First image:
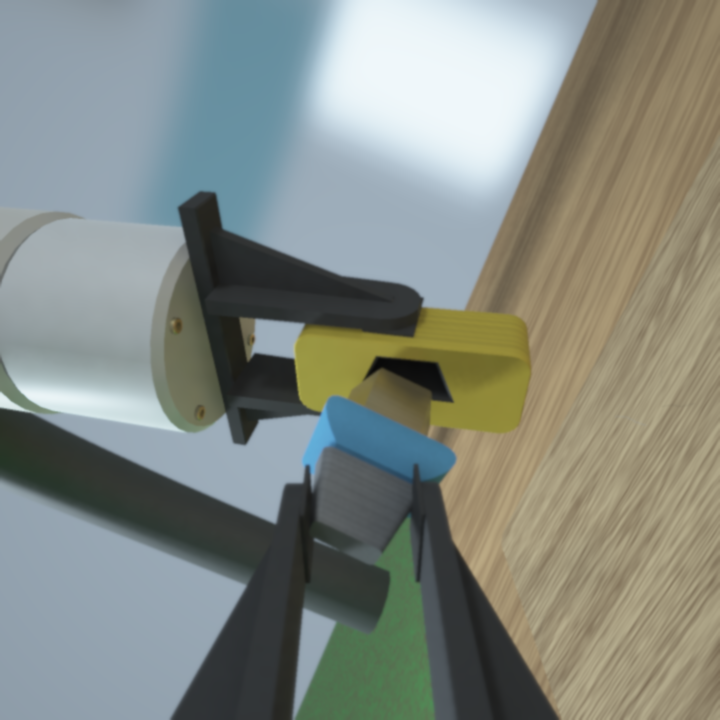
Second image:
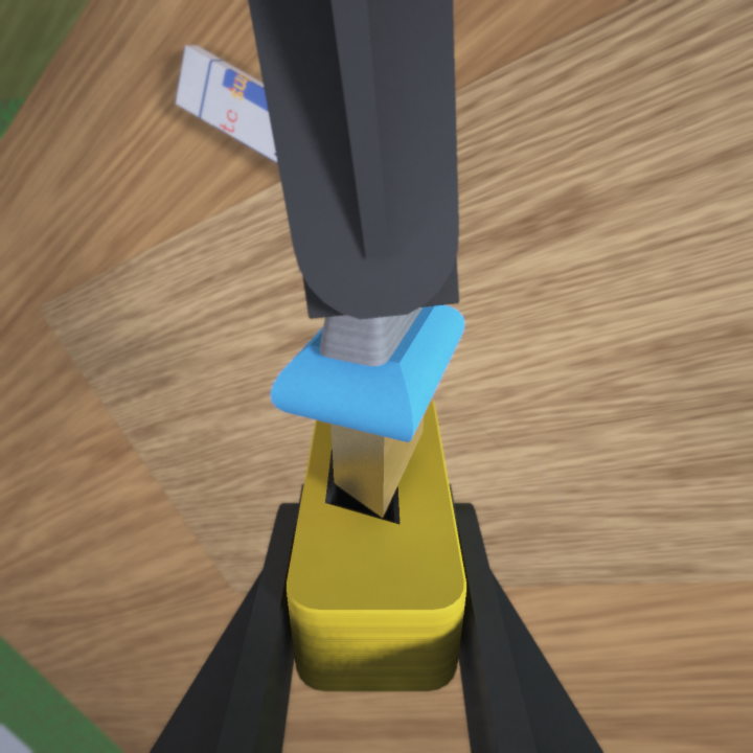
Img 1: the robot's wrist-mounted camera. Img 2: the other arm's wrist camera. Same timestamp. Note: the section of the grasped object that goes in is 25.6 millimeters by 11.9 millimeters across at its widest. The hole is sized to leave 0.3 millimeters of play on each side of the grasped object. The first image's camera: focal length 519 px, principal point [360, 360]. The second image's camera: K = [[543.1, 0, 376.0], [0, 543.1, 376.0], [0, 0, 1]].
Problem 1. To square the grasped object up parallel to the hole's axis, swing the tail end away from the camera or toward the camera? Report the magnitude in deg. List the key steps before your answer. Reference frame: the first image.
If it were straight, the grasped object would be seen about 41° from end-on
It's seen about 42° from end-on
Its tail end leans 42 - 41 = 1° away from the camera, so its tip points toward the camera
Final answer: Toward, 1°

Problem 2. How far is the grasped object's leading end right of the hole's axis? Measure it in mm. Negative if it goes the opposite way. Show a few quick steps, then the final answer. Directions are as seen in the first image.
Tip at [399, 392], hole at [405, 378]
Gap along the axis ≈ 3.1 mm
Pushed straight in, it lands at [400, 385]
Its miss has a component of 3.8 px left
Scale that way ≈ 3.42 px/mm
Offset = 3.8 / 3.42 = 1.1 mm
Final answer: -1.1

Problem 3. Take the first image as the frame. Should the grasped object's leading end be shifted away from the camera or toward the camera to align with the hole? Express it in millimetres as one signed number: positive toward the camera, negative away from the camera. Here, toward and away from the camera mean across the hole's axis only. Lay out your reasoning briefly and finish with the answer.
The first image: tip at [399, 392], hole at [405, 378]
The second image: tip at [376, 466], hole at [362, 474]
Let g be the gap along the axis, d the offset away from the first image's camera, and s the offset to the right in the first image
s ≈ -1.1 mm
In the first image it looks 4.3 mm out along the axis: 0.63 g + 0.77 d = 4.3
In the second image it looks 1.4 mm out along the axis: 0.77 g - 0.1 d + 0.62 s = 1.4
Solving: g = 3.1 mm, d = 3.0 mm
Final answer: 3.0

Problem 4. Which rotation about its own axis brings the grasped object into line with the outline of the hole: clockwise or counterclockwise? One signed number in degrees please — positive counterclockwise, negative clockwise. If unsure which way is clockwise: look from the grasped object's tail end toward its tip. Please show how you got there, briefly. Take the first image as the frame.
Across its tip, its midline runs from [362, 375] to [435, 409]
Matched to the hole, that would run from [360, 385] to [439, 399]
So it's rolled about 20° clockwise
Final answer: 20

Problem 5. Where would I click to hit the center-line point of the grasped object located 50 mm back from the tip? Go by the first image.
[346, 537]

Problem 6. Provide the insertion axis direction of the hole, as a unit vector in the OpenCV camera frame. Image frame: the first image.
[0.19, -0.59, 0.78]

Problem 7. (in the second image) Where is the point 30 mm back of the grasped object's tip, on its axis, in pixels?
[377, 340]

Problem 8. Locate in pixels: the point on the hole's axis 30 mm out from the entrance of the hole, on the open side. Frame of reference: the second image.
[360, 345]

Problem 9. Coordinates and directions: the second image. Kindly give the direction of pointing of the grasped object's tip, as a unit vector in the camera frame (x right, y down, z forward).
[0.00, 0.82, 0.57]

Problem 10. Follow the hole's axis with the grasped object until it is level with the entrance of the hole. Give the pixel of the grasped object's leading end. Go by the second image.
[376, 478]
